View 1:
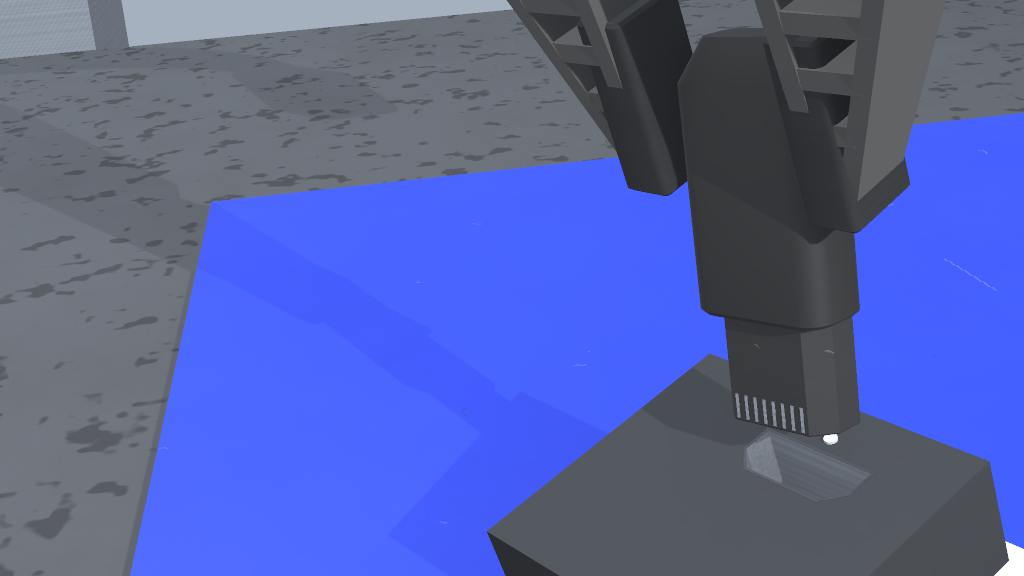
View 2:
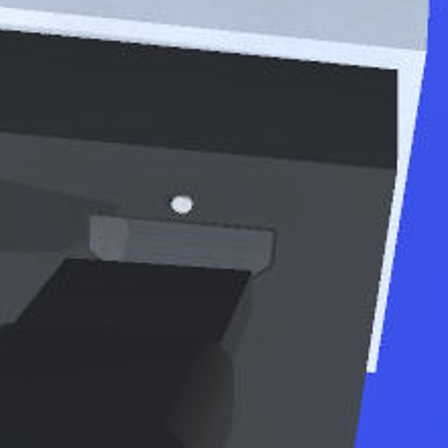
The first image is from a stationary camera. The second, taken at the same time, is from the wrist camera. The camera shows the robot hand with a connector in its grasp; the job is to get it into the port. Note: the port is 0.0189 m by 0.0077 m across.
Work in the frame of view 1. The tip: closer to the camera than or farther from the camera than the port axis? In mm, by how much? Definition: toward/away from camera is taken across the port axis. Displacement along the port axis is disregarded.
1 mm farther
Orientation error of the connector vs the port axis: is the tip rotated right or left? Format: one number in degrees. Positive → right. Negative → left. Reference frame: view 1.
-10
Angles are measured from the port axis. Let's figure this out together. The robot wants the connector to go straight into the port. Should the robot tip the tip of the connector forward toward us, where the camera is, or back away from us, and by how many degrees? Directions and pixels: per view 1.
Back away from us, 16 degrees.
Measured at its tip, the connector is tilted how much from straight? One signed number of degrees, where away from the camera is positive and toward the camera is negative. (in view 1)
-16°
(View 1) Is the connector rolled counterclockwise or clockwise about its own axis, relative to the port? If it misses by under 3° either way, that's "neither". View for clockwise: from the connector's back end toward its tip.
Counterclockwise
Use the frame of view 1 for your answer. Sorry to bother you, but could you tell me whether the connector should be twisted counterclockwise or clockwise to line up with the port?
Clockwise
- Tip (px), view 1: [788, 419]
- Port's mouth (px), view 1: [799, 467]
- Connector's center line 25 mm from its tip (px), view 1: [772, 242]
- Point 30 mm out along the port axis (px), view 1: [750, 289]
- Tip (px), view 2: [159, 296]
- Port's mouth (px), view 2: [180, 251]
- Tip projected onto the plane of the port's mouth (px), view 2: [173, 243]
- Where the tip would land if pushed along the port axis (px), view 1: [800, 461]
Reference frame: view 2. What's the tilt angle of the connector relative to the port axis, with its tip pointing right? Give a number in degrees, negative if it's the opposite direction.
+9
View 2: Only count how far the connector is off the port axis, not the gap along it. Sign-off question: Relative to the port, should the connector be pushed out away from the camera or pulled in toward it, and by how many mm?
Out away from the camera, 1 mm
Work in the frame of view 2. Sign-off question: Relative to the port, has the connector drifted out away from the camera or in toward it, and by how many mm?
In toward the camera, 1 mm
